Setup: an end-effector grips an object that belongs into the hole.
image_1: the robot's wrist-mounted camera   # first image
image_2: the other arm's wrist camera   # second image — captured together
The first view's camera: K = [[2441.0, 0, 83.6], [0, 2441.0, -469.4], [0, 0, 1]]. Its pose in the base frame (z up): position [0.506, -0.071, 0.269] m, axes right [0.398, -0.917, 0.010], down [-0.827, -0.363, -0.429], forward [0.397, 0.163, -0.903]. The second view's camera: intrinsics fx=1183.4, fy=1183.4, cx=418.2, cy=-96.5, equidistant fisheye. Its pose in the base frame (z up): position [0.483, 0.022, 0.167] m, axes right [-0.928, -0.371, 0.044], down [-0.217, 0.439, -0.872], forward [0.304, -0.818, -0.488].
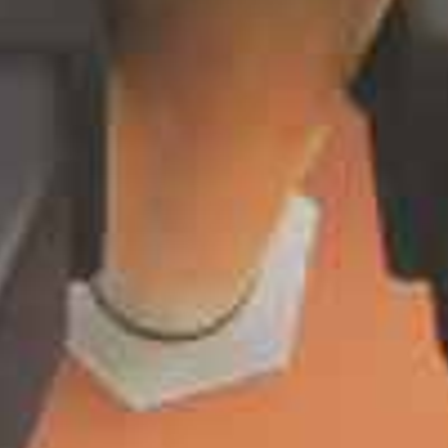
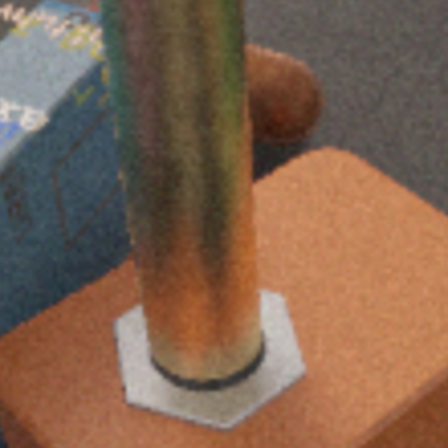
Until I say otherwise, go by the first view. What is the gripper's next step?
It's lined up and straight, so guide it straight in.
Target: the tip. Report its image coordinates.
[173, 243]
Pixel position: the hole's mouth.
[170, 249]
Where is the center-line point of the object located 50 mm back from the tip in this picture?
[203, 129]
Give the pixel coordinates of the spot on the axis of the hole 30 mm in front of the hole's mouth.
[185, 188]
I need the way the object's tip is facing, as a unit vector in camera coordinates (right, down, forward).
[-0.01, 0.43, 0.90]
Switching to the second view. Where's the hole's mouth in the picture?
[207, 345]
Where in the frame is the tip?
[204, 335]
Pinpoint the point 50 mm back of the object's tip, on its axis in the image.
[174, 41]
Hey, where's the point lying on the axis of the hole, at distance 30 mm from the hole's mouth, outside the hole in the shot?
[189, 188]
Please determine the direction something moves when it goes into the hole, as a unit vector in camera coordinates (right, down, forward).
[-0.04, 0.87, 0.49]
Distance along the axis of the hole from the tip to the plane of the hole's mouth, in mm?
2 mm
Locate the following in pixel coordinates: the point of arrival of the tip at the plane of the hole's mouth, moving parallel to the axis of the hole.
[205, 344]
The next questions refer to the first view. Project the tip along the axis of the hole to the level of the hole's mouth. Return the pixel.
[172, 247]
